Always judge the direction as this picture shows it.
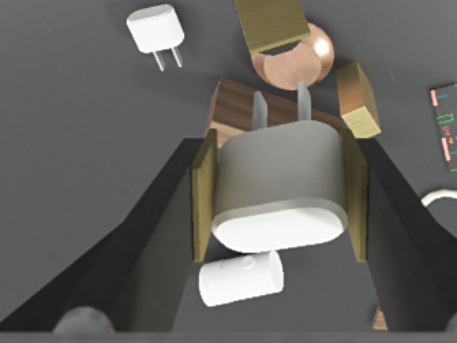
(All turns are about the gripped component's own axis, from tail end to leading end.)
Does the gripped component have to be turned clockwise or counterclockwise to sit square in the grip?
clockwise
